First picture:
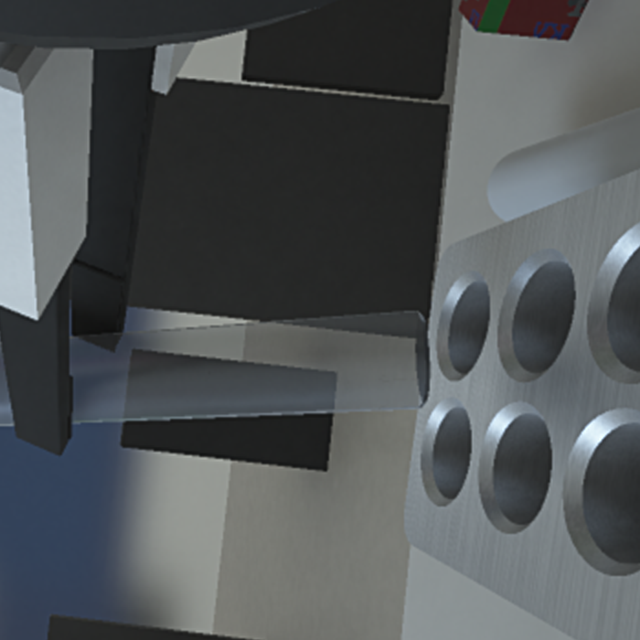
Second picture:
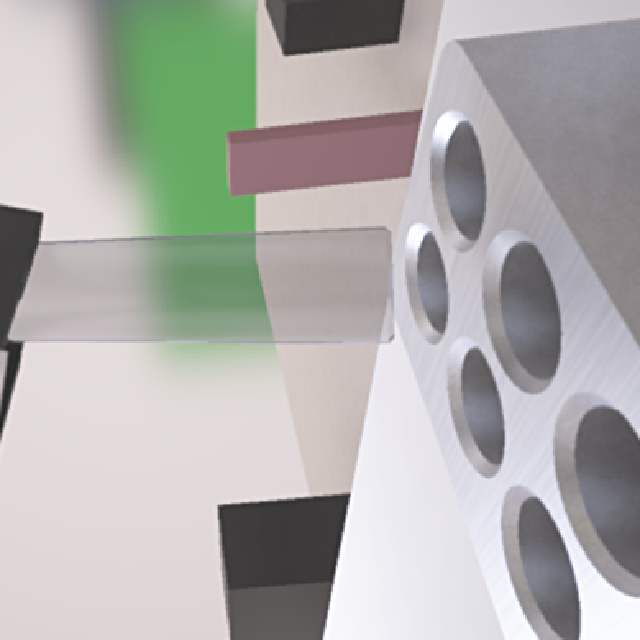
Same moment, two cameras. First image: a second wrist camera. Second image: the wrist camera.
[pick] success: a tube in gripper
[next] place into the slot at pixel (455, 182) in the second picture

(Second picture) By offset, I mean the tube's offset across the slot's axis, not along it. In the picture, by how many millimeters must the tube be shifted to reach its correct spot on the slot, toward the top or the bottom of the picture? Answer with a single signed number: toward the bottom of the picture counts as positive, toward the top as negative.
-17.2 mm
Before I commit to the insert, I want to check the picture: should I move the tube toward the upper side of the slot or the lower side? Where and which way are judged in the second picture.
Move it toward the upper side in the picture.
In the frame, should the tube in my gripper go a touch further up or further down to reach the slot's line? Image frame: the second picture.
up
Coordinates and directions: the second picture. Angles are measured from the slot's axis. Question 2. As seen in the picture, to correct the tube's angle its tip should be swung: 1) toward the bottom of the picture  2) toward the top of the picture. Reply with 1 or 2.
2
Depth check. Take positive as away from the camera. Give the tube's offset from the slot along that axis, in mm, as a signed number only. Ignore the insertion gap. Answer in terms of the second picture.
-2.2
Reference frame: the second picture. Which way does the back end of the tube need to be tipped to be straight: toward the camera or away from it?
The back end needs to be tipped toward the camera.
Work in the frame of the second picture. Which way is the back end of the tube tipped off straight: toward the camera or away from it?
The back end is tipped away from the camera.
